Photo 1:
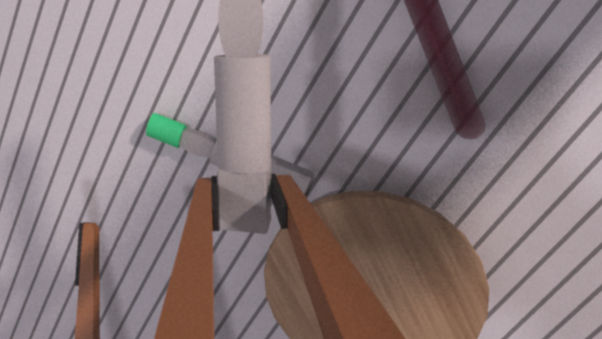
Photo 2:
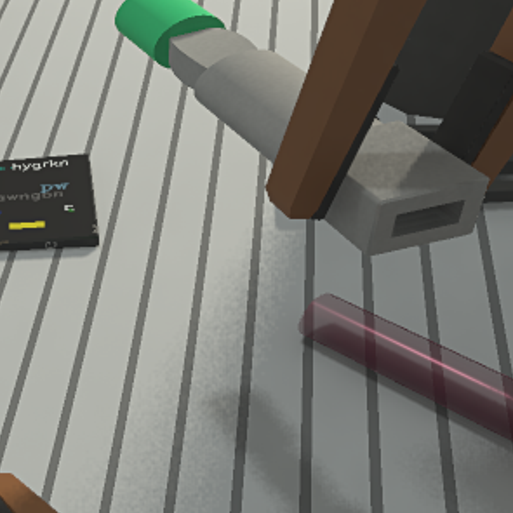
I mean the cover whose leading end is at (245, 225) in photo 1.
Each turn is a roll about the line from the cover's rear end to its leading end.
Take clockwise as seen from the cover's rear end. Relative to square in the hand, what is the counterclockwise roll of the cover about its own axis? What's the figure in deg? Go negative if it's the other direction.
-16

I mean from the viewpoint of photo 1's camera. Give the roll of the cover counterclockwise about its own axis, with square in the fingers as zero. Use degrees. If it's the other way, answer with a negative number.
-16

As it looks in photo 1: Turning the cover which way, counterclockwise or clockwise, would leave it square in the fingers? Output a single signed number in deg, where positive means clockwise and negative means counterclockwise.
-16

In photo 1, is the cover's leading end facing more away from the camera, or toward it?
away

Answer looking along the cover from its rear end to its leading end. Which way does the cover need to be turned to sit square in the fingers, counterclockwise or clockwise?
counterclockwise
